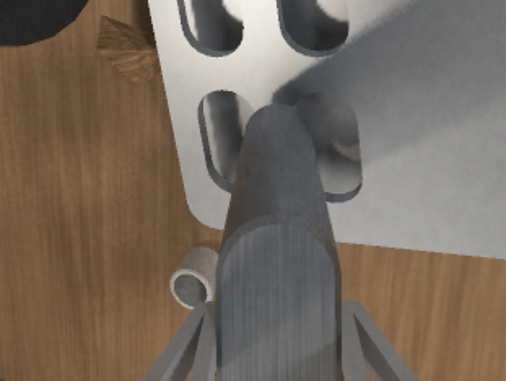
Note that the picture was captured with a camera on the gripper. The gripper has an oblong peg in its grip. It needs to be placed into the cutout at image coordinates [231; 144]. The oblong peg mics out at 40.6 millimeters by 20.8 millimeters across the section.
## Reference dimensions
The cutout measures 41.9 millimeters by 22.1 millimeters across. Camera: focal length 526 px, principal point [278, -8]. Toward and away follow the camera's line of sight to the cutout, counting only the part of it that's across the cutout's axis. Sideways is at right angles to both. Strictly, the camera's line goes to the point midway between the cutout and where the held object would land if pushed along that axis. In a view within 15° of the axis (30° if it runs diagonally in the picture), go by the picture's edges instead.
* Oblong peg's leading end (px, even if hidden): [277, 166]
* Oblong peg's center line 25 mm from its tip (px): [277, 199]
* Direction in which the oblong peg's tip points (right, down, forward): [0.00, -0.02, 1.00]
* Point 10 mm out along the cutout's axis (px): [220, 161]
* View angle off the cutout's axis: 39 degrees
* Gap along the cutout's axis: 12.2 mm
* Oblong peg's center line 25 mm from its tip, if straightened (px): [252, 221]
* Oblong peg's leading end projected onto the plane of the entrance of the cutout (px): [287, 145]

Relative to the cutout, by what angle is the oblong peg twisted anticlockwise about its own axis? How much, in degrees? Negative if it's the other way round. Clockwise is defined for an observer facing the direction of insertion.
-4

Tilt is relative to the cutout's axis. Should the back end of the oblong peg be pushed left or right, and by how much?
Left, 7°

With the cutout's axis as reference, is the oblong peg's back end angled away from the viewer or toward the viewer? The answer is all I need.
Toward

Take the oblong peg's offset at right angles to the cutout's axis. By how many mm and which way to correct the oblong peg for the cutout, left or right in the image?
17.0 mm left

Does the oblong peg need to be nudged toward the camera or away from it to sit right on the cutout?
Away from it

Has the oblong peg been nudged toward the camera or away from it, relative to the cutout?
Toward it
